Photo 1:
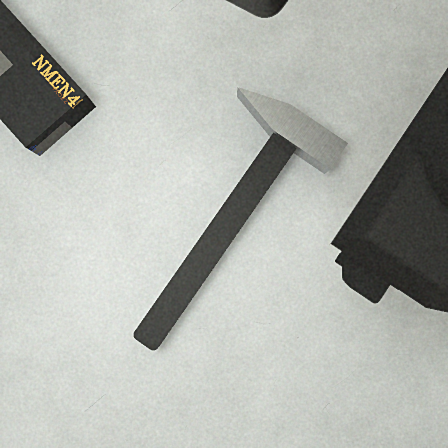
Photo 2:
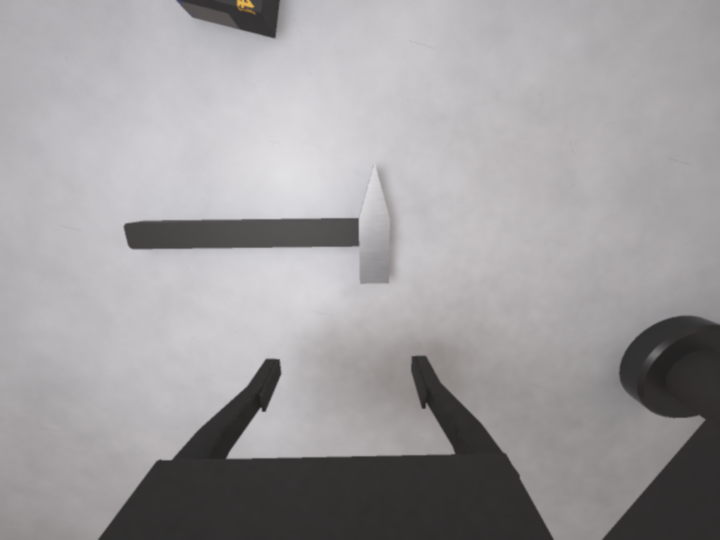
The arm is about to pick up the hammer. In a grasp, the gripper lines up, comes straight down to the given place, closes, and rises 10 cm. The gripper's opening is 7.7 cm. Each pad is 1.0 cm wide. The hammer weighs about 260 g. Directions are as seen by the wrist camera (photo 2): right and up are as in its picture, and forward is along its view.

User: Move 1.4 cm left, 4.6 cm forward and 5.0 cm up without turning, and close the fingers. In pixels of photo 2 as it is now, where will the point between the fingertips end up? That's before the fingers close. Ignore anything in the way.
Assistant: (330, 277)

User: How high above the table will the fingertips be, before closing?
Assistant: 1.4 cm

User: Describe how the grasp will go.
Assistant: A finger hits the hammer on the way in.

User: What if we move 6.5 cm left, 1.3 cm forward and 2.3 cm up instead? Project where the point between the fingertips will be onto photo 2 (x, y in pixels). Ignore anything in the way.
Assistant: (244, 321)

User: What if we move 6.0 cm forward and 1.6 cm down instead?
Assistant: (349, 359)
